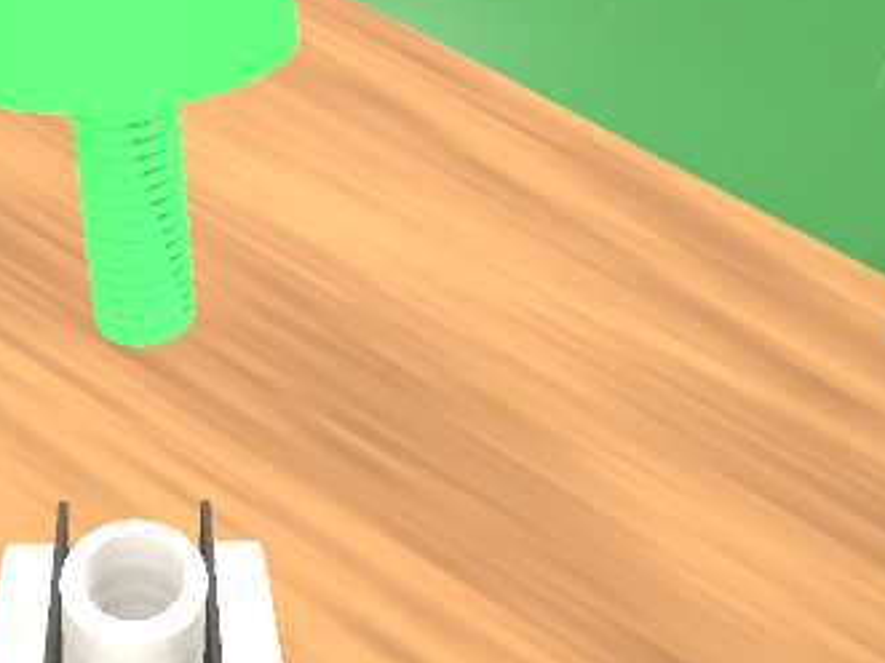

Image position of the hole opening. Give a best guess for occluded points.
(134, 575)
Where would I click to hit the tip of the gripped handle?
(145, 318)
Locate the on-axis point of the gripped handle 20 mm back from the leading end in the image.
(122, 81)
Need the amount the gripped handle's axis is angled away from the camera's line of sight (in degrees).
56 deg
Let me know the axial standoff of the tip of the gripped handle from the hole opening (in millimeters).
26.9 mm
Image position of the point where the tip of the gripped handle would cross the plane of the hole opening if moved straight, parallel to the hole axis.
(142, 562)
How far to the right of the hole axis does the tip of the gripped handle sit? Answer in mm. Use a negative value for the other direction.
0.7
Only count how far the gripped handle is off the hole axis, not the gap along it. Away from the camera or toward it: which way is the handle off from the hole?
away
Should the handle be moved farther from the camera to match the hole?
No
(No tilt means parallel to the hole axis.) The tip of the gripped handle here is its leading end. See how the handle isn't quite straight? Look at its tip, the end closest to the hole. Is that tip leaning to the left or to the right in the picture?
Right
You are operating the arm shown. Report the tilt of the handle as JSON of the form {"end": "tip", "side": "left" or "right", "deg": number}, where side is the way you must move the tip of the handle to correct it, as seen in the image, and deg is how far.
{"end": "tip", "side": "left", "deg": 5}
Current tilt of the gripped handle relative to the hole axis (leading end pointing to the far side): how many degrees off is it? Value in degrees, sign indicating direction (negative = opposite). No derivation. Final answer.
-3
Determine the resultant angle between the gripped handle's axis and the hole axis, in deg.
6 deg
